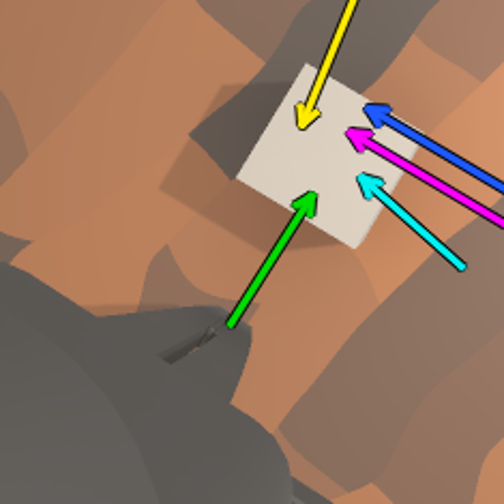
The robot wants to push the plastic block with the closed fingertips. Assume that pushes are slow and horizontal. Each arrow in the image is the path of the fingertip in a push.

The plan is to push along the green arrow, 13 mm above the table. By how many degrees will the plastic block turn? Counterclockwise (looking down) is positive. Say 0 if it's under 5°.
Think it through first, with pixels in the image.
The push goes from [230, 324] to [312, 195].
In the image, it goes mostly up.
The center of mass is at [336, 157].
The push's line passes through the center of mass.
Pushing up, through the center of mass, slides it with almost no turn.
Answer: 0
